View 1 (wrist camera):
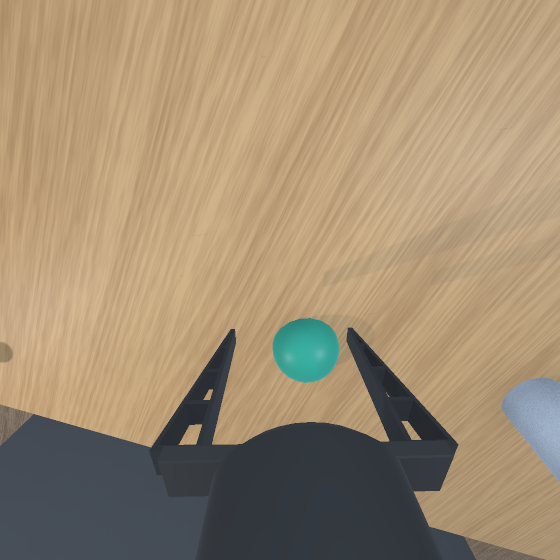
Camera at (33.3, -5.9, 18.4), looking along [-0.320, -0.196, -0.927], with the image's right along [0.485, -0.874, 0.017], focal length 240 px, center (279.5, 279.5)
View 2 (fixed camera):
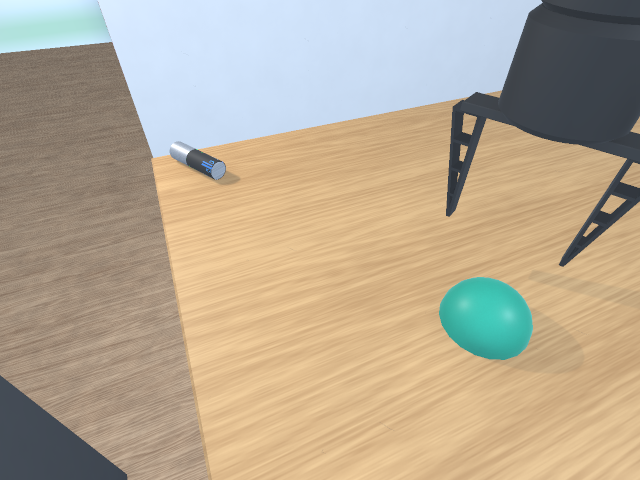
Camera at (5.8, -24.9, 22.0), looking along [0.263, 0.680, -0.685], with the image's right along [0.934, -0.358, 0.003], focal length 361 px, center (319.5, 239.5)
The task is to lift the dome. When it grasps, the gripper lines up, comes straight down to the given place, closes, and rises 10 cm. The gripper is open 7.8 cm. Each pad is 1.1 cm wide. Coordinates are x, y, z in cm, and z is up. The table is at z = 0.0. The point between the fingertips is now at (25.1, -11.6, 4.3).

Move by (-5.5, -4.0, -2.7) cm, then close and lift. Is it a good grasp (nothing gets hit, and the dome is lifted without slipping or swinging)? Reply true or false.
false

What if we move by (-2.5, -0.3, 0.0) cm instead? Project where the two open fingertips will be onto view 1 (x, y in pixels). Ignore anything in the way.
(224, 362) and (330, 361)

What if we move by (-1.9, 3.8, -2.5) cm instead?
(185, 315) and (284, 314)
